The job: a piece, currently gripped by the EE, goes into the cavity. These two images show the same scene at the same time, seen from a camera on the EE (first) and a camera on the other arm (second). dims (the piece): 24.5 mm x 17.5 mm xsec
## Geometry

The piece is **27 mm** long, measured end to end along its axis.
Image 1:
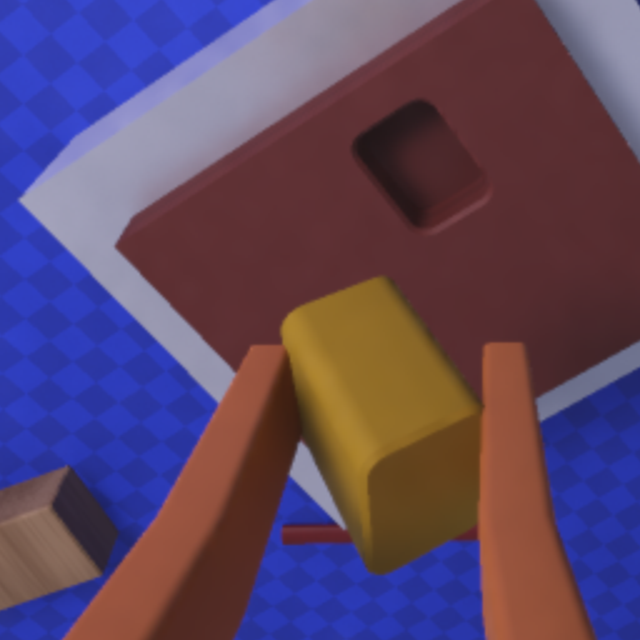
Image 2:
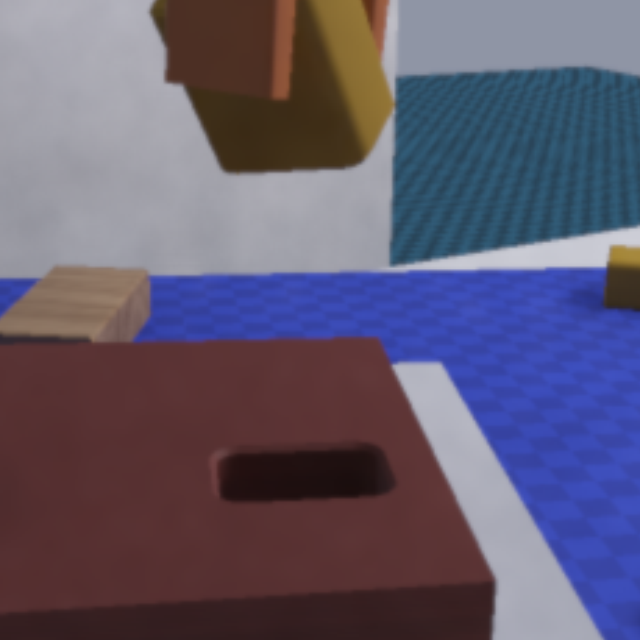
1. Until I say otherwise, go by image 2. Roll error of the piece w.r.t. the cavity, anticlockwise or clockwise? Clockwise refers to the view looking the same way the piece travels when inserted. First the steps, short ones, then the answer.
Across its leading end, its midline runs from x=241, y=143 to x=379, y=134
Matched to the cavity, that would run from x=236, y=166 to x=381, y=112
So it's rolled about 31° clockwise
Final answer: clockwise
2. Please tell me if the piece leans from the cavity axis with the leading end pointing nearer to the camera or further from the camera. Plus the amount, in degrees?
21° further
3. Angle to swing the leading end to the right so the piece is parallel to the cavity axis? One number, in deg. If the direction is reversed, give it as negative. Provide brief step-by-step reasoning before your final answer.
Leading end at x=309, y=139
10 mm back along its center line: x=286, y=80
If it were straight, that would be at x=309, y=69
The difference has a component of 23.4 px to the left
At about 7.03 px/mm, that's 23.4 / 7.03 = 3.3 mm
Its rear end leans asin(3.3 / 10) = 19° that way, so its leading end points to the right
Final answer: -19
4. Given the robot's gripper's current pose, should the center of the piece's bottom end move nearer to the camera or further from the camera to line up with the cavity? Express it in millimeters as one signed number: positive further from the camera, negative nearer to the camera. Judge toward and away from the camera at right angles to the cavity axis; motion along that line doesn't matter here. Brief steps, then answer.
Image 2: leading end at x=309, y=139, cavity at x=302, y=470
Image 1: leading end at x=342, y=350, cavity at x=423, y=169
Let g be the gap along the axis, d the offset away from image 2's camera, and s the offset to the right in image 2
s ≈ 0.7 mm
In image 2 it looks 48.8 mm out along the axis: 0.91 g + 0.42 d = 48.8
In image 1 it looks -13.1 mm across the axis (right is positive): -0.9 d - 0.43 s = -13.1
Solving: g = 47.1 mm, d = 14.2 mm
Final answer: -14.2
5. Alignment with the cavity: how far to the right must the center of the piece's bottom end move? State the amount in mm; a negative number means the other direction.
-0.7
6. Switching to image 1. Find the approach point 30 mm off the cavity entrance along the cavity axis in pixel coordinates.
x=427, y=250
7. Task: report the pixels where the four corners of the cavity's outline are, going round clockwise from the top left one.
x=348, y=145, x=425, y=96, x=496, y=192, x=421, y=238
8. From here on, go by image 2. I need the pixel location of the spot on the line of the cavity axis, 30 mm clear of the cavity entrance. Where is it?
x=303, y=279
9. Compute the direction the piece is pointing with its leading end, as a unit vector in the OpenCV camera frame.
[0.25, 0.69, 0.68]
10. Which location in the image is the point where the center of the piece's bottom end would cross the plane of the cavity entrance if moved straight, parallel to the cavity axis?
x=306, y=433
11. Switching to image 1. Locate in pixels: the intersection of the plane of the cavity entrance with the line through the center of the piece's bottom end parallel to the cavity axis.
x=358, y=197
